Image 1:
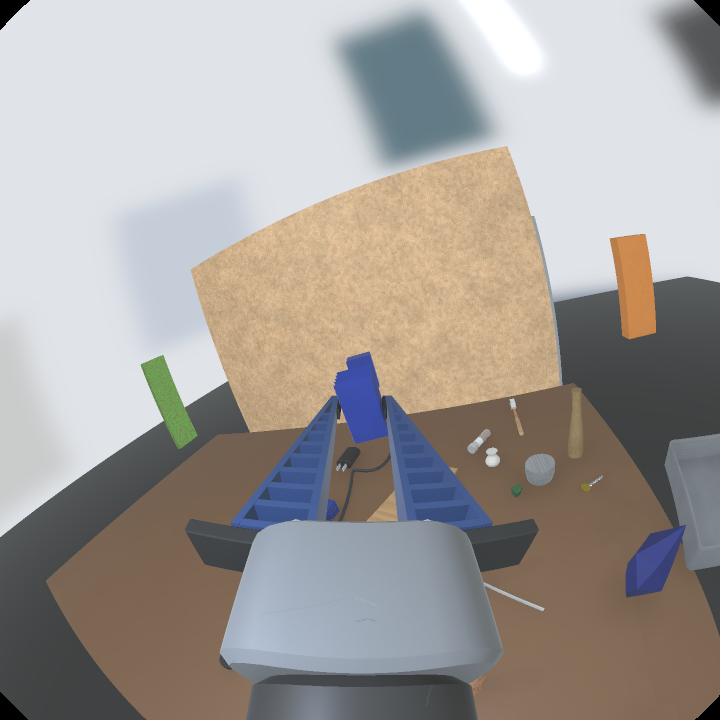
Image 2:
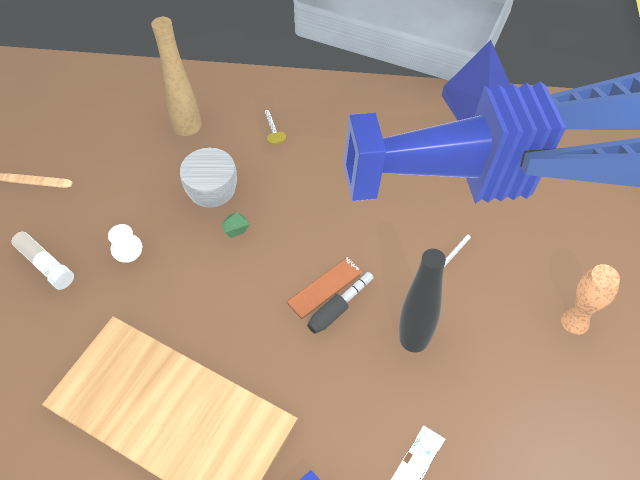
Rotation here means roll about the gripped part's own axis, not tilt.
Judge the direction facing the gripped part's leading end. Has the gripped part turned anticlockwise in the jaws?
no
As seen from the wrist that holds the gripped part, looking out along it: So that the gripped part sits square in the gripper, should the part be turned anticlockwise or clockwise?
clockwise
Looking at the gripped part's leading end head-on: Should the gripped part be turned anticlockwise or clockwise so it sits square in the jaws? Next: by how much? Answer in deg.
anticlockwise, 17°
